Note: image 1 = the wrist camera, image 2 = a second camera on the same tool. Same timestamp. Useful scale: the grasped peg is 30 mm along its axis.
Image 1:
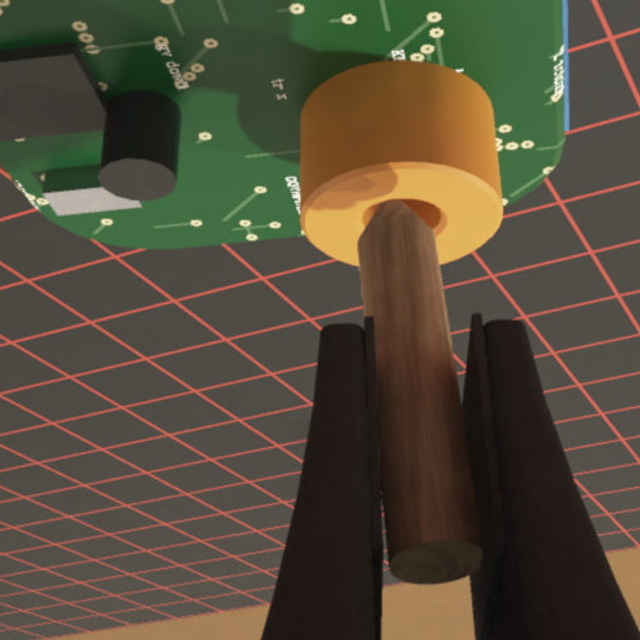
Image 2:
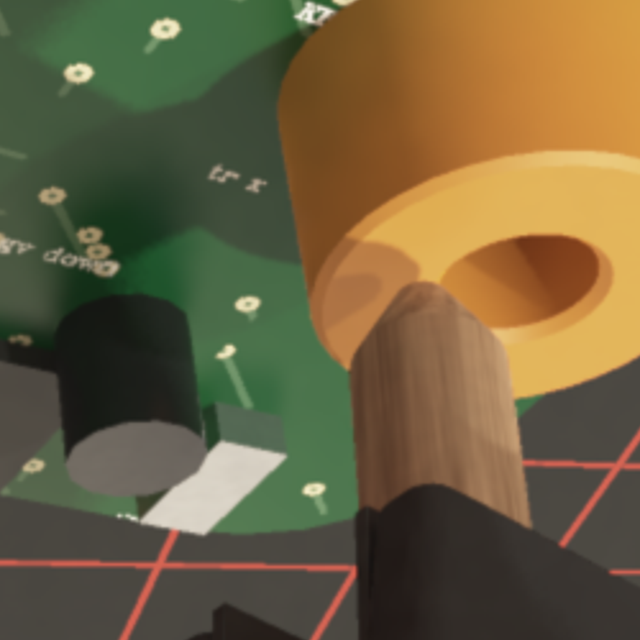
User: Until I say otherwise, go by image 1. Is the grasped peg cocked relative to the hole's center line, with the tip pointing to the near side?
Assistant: No

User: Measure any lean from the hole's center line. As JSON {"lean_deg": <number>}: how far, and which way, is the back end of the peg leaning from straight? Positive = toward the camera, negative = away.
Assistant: {"lean_deg": 10}

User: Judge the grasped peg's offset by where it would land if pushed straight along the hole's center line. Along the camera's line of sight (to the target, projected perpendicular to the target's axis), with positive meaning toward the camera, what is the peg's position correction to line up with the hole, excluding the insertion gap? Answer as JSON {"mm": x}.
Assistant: {"mm": -5.2}

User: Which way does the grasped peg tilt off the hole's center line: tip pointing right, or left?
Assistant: Left

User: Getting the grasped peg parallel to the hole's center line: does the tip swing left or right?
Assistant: Right
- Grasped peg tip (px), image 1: (391, 208)
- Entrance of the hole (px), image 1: (401, 222)
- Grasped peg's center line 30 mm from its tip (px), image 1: (436, 558)
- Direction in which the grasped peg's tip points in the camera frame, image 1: [-0.09, -0.73, 0.67]
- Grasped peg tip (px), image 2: (421, 300)
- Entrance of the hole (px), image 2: (520, 290)
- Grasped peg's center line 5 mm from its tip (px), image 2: (431, 395)
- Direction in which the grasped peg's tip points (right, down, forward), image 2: [-0.07, -0.71, 0.70]
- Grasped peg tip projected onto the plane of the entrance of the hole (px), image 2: (414, 265)
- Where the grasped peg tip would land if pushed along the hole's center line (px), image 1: (391, 190)
